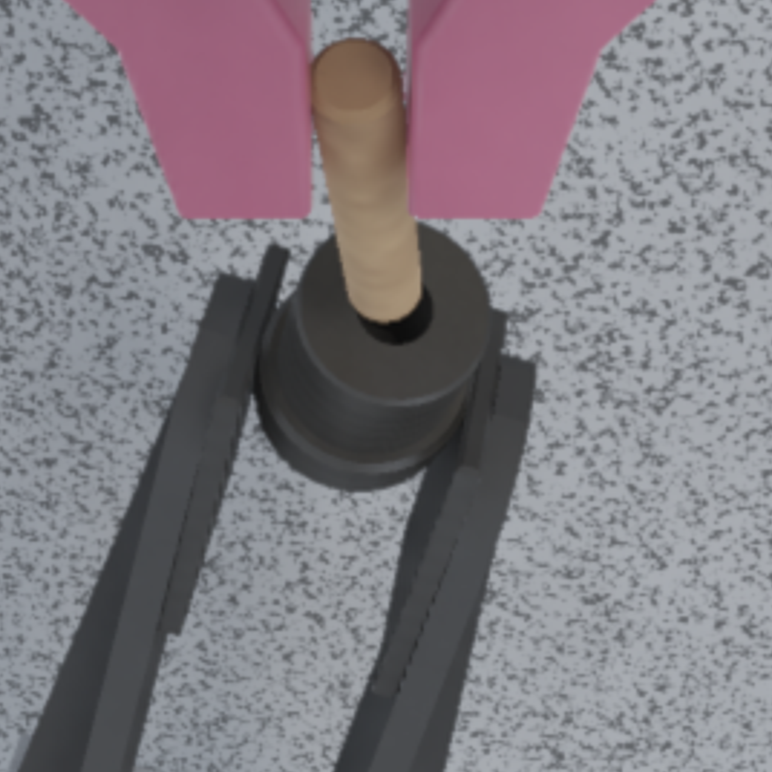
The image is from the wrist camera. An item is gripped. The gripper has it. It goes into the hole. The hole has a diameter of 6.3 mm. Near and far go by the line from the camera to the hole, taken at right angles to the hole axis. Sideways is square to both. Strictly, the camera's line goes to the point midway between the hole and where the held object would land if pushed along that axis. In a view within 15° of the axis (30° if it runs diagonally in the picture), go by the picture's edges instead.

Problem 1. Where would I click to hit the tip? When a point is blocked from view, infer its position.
[384, 288]
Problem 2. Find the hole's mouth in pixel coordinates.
[395, 307]
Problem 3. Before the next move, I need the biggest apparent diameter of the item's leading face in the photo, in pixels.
59 px
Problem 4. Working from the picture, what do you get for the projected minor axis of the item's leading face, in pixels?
55 px
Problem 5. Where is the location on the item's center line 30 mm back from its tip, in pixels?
[360, 120]
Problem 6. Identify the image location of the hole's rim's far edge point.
[410, 274]
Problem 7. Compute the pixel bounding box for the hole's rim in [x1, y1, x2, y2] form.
[356, 270, 433, 345]
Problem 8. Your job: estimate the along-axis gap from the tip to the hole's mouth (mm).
11.3 mm
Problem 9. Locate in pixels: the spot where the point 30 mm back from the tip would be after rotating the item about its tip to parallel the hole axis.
[459, 118]
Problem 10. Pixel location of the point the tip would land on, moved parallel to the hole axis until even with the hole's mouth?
[364, 335]
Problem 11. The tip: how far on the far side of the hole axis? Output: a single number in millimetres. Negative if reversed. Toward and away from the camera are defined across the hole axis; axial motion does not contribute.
-3.2
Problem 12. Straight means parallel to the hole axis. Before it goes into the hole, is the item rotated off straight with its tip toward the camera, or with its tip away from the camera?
It's rotated with its tip away from the camera.
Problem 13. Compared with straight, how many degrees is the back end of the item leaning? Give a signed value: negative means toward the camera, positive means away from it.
-5°
